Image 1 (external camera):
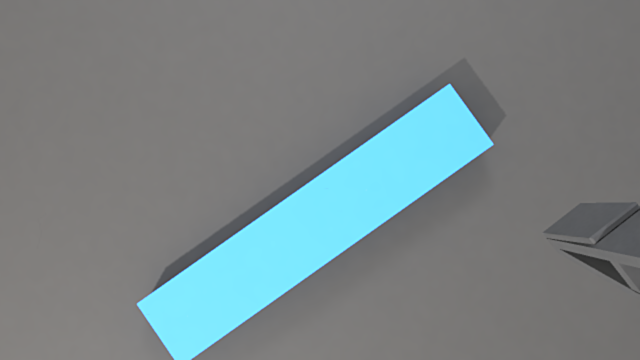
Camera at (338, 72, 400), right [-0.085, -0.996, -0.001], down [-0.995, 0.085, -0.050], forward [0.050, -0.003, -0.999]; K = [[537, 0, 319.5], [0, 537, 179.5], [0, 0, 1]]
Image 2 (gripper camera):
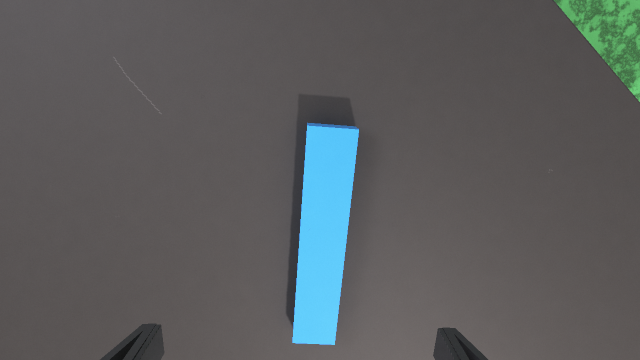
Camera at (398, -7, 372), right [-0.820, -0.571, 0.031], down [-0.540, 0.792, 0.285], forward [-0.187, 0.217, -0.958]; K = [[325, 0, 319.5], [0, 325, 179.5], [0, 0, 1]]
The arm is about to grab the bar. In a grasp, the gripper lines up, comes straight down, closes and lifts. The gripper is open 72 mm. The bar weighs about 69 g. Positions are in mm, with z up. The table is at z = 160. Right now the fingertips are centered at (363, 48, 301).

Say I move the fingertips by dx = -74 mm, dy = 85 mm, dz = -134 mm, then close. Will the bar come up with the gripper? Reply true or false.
true

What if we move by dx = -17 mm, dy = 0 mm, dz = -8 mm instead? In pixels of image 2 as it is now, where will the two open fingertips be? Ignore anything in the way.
(229, 344) and (468, 346)

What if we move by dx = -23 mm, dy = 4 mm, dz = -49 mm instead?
(259, 282) and (428, 285)

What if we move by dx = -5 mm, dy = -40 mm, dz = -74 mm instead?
(285, 160) and (440, 166)

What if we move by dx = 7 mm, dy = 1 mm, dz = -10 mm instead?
(154, 304) and (403, 308)

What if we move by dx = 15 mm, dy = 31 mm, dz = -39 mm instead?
(134, 298) and (319, 301)

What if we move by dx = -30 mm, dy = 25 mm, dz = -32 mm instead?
(238, 355) and (420, 357)
